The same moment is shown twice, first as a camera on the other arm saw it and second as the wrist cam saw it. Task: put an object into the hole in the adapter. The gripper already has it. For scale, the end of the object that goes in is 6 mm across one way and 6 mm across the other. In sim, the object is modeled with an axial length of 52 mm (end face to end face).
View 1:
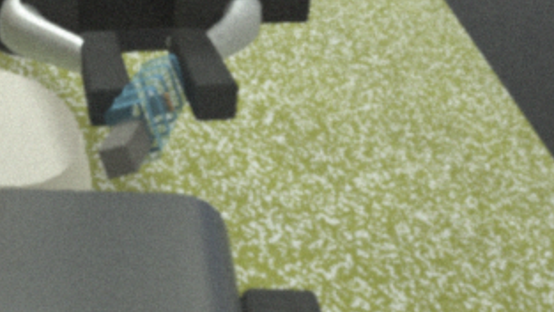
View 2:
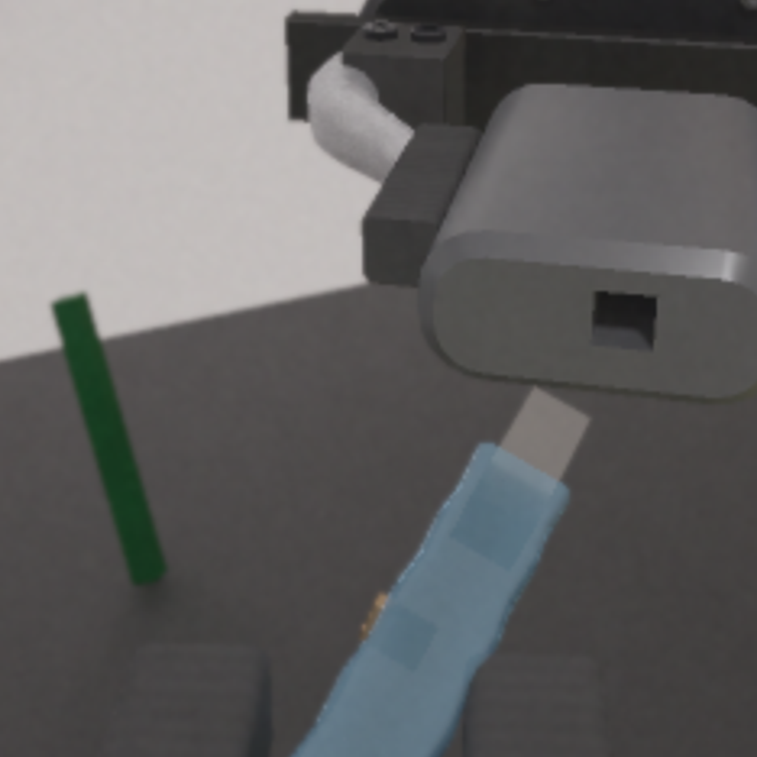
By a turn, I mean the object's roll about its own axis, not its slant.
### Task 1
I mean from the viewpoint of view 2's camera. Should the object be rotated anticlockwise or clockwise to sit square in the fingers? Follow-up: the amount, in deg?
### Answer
Anticlockwise, 19 degrees
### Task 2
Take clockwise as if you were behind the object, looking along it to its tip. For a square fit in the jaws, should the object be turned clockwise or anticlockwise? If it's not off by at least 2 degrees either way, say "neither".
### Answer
Anticlockwise
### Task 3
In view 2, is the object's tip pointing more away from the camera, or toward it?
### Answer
Away
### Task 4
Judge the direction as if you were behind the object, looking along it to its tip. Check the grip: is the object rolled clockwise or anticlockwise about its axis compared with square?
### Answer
Clockwise
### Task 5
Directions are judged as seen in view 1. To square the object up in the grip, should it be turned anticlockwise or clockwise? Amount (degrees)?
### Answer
Clockwise, 19 degrees
